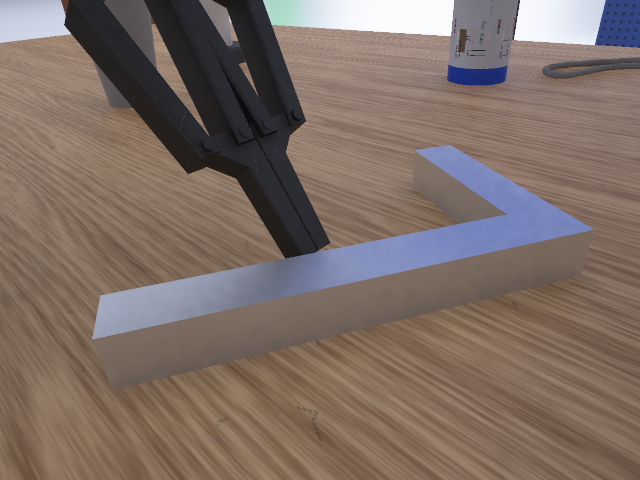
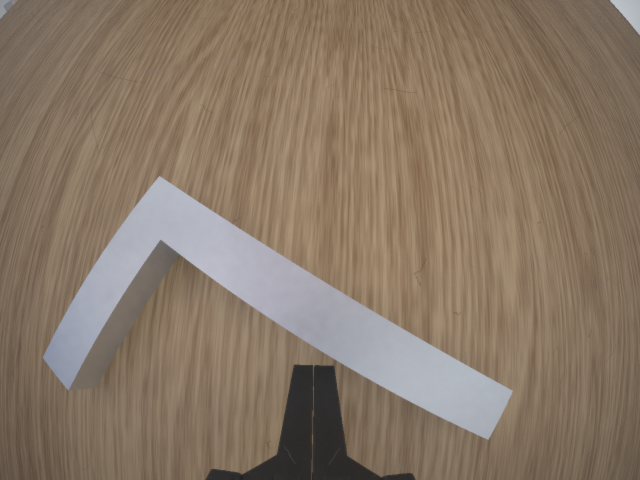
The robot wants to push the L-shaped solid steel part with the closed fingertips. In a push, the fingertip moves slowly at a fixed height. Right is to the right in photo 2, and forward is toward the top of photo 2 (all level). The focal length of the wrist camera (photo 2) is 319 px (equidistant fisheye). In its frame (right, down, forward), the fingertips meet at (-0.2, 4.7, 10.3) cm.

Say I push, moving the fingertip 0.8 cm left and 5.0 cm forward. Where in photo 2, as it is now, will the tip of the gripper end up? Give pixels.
(292, 238)

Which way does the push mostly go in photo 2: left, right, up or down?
up

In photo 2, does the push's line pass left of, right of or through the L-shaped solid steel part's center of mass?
Right of it

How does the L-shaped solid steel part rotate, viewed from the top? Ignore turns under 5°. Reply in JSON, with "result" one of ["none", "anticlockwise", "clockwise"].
{"result": "anticlockwise"}
